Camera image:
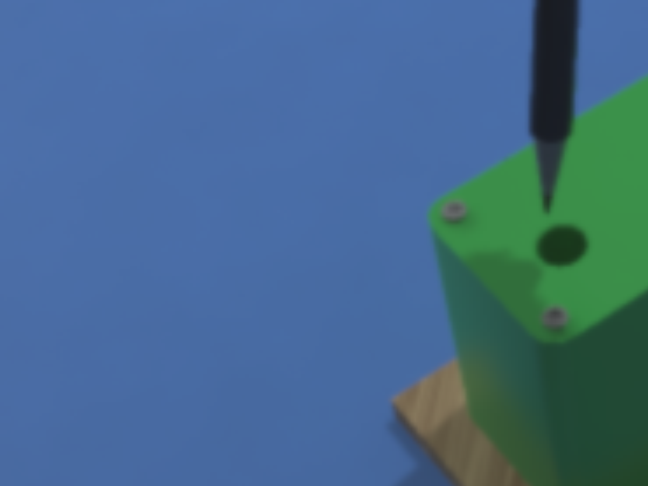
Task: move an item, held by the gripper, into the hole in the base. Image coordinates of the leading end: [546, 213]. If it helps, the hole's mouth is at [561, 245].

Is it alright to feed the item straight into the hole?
No. Swing the item's top 9 deg left and 10 deg closer to the camera, pivoting on its leading end. Move the item 2 mm right. Then push it straight in.
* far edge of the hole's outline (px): [558, 225]
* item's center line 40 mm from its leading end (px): [555, 40]
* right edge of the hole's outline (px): [587, 240]
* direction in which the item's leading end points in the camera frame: [-0.09, 0.86, 0.51]
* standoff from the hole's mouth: 11 mm
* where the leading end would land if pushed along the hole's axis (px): [552, 249]
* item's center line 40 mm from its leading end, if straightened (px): [525, 69]
